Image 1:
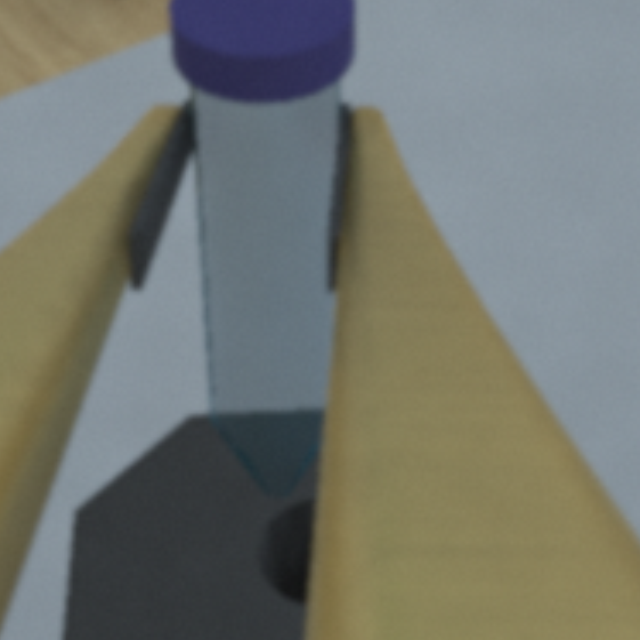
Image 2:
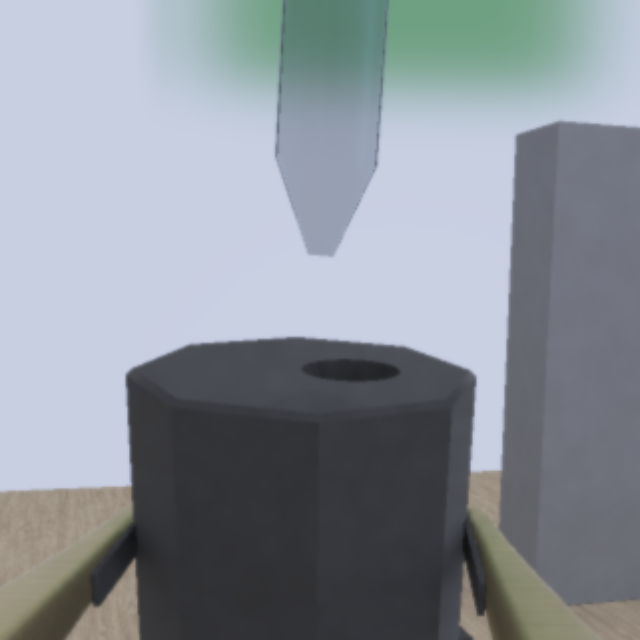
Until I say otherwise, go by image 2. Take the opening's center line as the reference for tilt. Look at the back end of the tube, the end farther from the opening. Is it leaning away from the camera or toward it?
Away

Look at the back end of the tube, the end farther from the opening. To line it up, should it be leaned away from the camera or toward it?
Toward it

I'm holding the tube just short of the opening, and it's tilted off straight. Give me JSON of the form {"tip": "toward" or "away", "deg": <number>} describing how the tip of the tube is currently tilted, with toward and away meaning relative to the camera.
{"tip": "toward", "deg": 6}

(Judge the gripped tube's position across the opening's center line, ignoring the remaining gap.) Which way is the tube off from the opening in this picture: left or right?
left

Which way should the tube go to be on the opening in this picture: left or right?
right

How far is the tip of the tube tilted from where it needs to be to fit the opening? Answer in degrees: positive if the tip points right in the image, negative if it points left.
-3°
